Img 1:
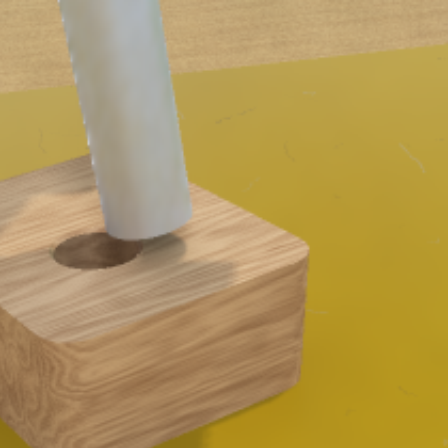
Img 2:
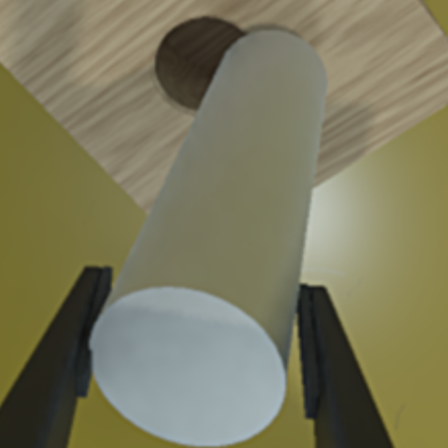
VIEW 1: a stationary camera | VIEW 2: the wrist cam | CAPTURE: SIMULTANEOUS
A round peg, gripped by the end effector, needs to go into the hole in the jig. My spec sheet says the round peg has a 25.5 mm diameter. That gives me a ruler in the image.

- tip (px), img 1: (149, 220)
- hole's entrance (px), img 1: (95, 247)
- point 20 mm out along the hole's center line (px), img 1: (91, 183)
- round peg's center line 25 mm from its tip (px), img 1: (133, 135)
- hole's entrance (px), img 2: (205, 67)
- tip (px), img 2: (272, 81)
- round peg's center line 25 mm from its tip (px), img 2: (258, 128)
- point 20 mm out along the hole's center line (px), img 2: (201, 103)
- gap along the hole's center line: 8 mm
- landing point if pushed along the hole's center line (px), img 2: (271, 67)
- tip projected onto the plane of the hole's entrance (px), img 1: (149, 246)
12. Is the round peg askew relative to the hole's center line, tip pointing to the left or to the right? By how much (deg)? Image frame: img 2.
9° right
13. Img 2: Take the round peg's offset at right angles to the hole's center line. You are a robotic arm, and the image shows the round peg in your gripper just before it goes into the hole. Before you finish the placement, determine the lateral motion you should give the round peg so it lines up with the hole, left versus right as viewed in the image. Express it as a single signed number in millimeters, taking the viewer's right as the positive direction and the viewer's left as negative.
-16 mm
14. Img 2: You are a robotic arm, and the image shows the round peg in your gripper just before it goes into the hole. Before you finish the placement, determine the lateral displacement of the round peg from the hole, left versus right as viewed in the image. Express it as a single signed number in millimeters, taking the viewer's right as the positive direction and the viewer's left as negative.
+16 mm
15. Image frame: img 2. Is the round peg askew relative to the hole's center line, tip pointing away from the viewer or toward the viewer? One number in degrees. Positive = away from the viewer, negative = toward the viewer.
1
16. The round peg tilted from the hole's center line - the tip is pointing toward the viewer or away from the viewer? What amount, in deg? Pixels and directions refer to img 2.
1° away
